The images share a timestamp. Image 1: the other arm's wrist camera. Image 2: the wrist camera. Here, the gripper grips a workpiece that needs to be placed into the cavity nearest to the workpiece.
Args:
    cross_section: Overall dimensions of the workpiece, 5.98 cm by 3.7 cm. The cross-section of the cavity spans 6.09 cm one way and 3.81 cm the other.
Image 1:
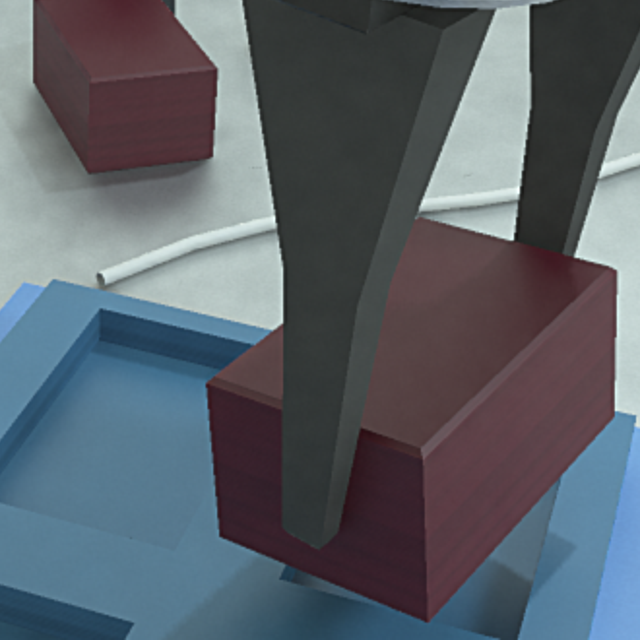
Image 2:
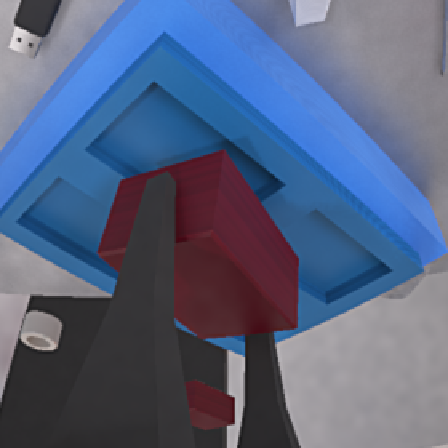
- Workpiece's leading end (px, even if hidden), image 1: [424, 479]
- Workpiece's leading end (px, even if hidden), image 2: [216, 220]
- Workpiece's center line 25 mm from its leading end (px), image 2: [206, 285]
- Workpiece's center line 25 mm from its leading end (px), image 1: [420, 345]
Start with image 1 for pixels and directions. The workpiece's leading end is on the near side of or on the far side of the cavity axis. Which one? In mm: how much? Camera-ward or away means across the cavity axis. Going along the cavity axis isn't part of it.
Near side, 14.8 mm
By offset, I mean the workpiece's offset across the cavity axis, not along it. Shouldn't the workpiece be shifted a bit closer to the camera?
No
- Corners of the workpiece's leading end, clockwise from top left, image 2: [125, 178], [223, 150], [295, 255], [211, 270]
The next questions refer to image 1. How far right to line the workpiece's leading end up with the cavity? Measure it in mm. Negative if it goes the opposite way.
2.5
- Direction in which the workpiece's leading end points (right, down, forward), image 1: [0.07, 0.91, 0.41]
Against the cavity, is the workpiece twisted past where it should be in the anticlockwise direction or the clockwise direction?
clockwise
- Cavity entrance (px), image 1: [438, 494]
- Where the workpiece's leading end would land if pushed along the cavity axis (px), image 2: [217, 191]
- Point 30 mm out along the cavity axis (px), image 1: [458, 348]
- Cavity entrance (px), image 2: [186, 168]
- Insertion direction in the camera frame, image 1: [-0.06, 0.89, 0.45]
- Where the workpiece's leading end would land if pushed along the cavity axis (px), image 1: [415, 548]
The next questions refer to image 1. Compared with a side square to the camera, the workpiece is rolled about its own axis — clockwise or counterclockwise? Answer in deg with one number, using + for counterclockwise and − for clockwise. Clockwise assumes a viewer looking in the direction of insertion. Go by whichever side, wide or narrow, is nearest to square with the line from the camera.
-32
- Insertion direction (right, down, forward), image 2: [0.03, -0.63, 0.78]
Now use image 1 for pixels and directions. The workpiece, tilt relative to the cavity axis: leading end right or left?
Right
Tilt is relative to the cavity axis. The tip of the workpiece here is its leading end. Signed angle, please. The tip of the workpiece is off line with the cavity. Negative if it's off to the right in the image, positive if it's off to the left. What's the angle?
-8°
